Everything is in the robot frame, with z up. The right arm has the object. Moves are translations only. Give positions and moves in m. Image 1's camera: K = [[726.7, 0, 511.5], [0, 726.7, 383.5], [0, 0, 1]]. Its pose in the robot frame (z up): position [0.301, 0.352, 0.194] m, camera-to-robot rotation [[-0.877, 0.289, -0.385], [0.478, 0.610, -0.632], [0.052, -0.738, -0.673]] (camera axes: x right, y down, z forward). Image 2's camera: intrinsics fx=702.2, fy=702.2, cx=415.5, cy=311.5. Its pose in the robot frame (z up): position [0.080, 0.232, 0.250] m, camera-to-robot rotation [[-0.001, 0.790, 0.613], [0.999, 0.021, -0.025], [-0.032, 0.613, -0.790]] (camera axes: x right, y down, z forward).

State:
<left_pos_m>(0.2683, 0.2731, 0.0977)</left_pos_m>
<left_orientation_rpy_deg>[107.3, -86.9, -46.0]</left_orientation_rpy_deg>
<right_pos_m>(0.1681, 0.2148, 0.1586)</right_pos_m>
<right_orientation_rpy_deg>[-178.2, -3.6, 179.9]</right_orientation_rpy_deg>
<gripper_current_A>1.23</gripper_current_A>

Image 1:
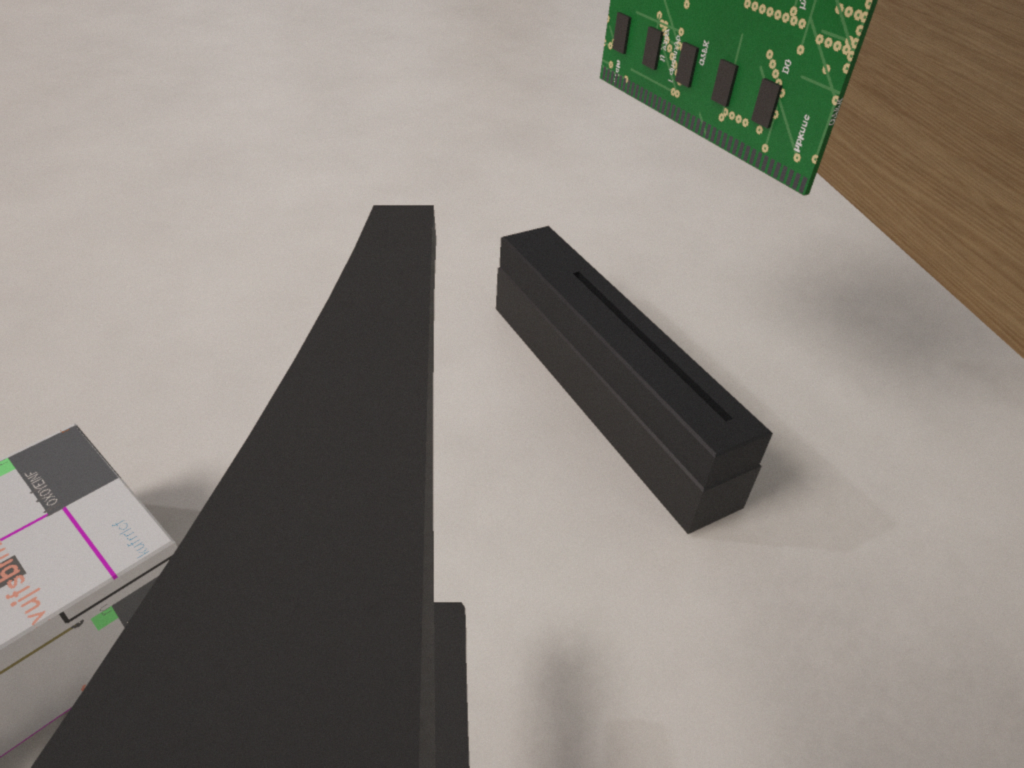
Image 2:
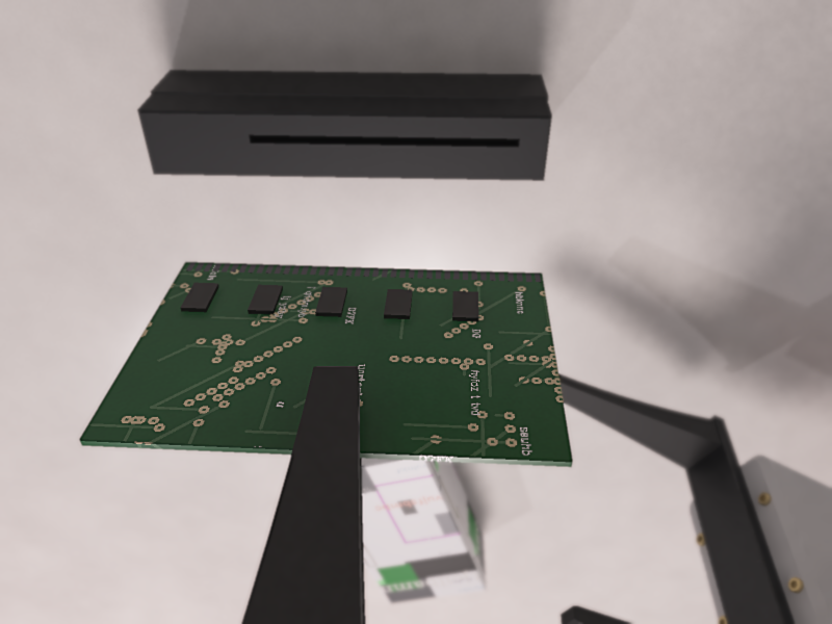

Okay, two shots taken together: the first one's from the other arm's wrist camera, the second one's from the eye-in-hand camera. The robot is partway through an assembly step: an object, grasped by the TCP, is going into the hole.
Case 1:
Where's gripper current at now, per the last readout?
1.23 A

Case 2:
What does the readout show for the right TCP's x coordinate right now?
0.1681

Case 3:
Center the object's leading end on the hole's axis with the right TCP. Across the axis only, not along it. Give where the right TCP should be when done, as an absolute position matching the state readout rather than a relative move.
(0.1679, 0.2150, 0.1586)
